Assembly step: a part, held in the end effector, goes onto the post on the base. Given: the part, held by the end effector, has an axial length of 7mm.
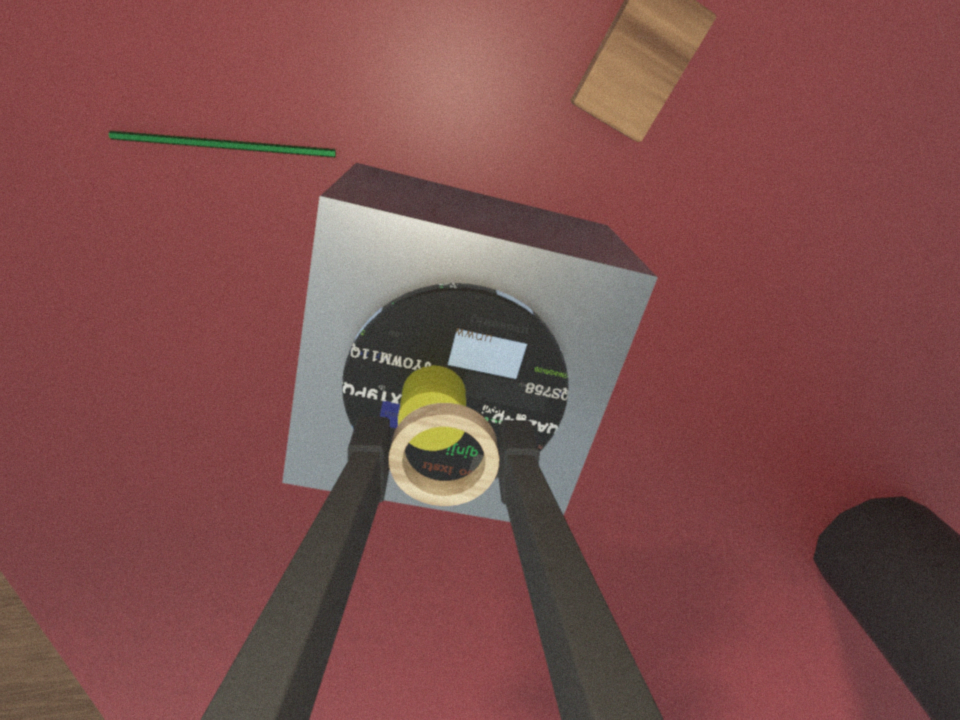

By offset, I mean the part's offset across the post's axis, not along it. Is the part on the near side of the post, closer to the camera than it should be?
Yes
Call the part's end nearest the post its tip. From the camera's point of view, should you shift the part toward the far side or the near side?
The far side
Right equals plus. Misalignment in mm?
4 mm
